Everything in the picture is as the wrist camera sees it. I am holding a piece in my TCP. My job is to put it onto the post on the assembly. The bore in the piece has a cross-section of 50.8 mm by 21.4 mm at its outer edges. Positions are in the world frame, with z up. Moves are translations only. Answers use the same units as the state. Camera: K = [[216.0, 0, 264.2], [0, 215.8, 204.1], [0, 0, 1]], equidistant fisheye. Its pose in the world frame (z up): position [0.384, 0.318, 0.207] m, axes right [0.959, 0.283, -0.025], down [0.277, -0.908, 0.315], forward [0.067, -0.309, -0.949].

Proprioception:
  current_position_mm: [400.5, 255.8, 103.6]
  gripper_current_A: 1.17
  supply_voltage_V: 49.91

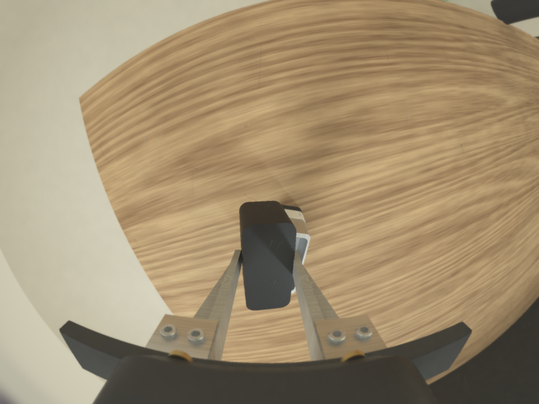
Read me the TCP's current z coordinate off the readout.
103.6
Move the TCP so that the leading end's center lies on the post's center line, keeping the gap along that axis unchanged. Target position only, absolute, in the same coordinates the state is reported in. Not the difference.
[422.5, 242.8, 103.6]
